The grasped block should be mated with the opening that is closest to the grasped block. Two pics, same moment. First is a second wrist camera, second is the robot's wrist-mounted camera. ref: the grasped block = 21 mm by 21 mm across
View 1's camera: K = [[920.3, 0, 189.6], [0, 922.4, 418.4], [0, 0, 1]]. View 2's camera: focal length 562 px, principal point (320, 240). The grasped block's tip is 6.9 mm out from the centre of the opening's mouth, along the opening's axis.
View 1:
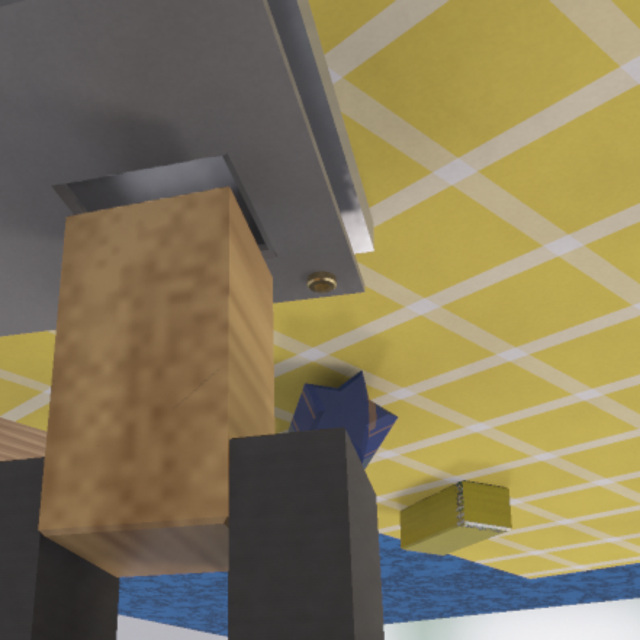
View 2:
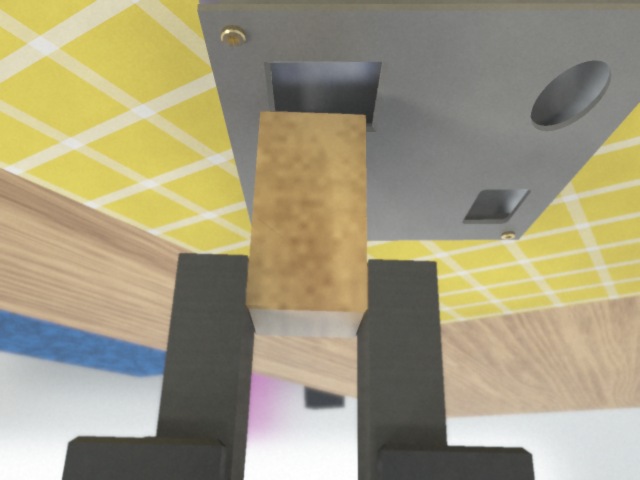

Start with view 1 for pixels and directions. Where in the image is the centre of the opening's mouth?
(170, 223)
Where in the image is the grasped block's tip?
(174, 245)
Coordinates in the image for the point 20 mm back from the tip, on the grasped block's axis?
(169, 385)
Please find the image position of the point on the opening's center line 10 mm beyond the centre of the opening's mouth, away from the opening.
(165, 286)
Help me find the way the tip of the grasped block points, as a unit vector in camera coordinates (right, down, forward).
[0.02, -0.92, 0.38]
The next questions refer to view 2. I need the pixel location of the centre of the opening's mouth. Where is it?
(325, 100)
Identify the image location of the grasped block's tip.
(312, 139)
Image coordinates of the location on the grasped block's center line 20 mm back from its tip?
(309, 224)
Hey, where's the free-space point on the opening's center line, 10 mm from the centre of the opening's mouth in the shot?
(326, 140)
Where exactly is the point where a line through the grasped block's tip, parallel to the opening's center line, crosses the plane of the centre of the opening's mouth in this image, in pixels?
(311, 113)
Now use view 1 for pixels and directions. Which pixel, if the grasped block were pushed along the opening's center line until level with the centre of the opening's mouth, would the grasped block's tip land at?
(177, 200)
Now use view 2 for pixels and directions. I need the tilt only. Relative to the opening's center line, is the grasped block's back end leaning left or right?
left
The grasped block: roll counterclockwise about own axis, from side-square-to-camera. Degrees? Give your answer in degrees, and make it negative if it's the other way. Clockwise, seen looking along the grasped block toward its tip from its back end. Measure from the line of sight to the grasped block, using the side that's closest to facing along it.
0
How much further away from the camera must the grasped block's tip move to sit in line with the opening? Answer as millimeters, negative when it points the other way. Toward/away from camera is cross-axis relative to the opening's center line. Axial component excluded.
-4.6
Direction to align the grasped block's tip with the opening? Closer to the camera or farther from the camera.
closer
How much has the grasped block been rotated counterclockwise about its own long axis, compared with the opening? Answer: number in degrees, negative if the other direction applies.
-1
